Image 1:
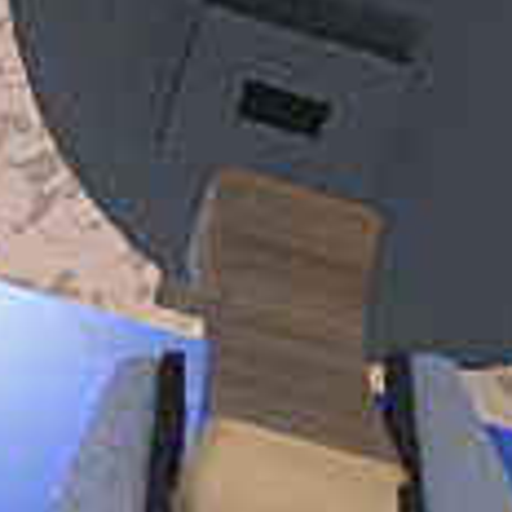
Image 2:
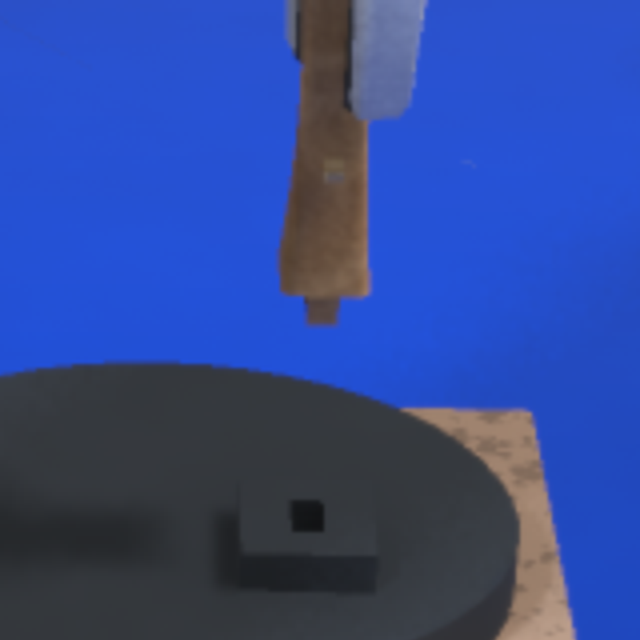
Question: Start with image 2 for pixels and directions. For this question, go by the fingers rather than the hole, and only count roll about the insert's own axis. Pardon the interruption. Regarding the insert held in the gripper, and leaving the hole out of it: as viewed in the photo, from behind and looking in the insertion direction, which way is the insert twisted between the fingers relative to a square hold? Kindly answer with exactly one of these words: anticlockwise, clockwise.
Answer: clockwise
